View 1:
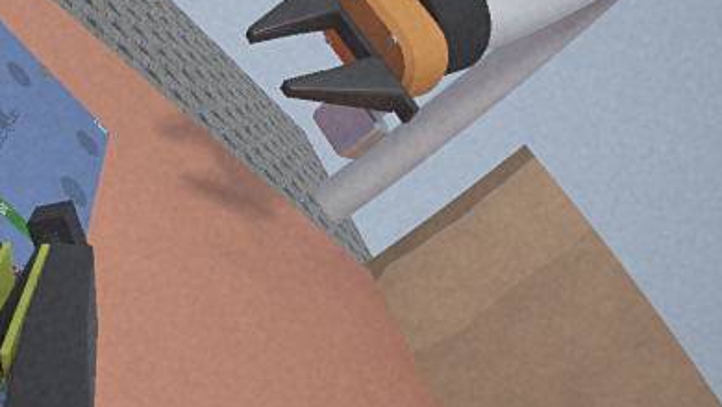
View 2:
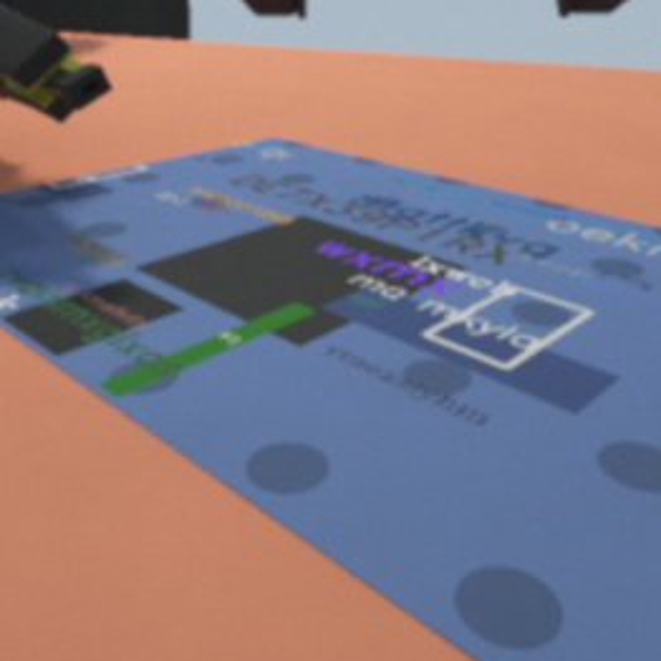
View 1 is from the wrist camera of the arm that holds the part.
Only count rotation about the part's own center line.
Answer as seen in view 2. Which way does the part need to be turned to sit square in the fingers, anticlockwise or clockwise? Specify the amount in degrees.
15° anticlockwise
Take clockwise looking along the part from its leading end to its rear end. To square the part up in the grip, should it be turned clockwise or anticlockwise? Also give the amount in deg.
15° anticlockwise
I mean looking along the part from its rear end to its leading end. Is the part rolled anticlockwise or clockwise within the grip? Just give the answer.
Anticlockwise
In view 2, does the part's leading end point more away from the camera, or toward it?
Toward
